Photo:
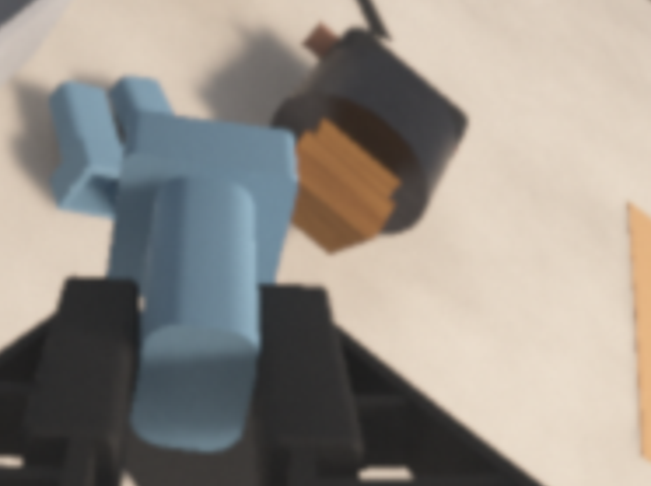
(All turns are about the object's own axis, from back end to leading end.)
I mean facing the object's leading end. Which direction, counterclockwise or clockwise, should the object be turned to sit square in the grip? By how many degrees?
Clockwise, 7.1°
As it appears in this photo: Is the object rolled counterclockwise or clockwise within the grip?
Clockwise
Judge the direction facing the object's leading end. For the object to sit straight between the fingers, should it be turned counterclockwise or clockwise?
Clockwise
